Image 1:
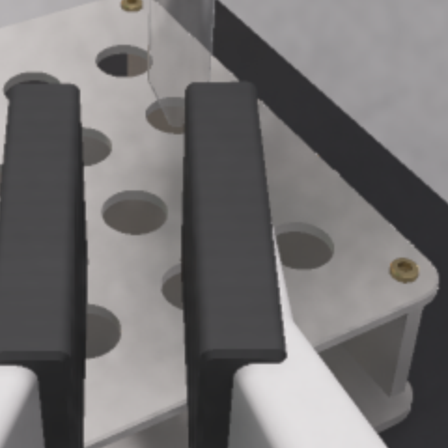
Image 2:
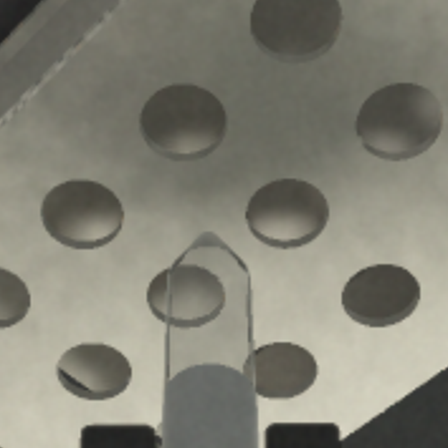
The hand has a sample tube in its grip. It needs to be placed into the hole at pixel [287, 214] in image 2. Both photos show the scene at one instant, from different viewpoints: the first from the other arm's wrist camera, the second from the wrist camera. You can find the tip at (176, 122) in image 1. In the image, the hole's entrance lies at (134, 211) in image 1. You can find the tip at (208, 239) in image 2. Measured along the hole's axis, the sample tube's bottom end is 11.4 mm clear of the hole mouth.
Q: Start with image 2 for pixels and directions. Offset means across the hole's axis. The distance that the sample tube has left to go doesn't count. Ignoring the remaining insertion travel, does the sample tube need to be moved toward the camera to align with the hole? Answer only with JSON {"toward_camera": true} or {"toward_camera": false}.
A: {"toward_camera": false}

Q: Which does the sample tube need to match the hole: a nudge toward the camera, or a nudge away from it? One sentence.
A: It needs a nudge away from the camera.

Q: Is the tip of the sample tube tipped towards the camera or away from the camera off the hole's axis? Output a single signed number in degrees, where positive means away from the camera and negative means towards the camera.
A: 0.0

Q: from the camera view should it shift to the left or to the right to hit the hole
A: to the right

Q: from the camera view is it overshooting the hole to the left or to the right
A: to the left
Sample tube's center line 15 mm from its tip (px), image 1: (179, 45)
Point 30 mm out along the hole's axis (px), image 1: (138, 58)
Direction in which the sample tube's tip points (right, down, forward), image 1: [-0.02, 0.81, 0.59]
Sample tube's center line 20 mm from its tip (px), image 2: (209, 340)
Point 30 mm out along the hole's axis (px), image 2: (300, 358)
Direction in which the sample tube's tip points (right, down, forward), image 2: [0.00, -0.67, 0.74]
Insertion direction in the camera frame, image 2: [0.00, -0.67, 0.74]
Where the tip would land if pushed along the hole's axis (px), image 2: (207, 189)
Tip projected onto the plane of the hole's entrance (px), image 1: (173, 176)
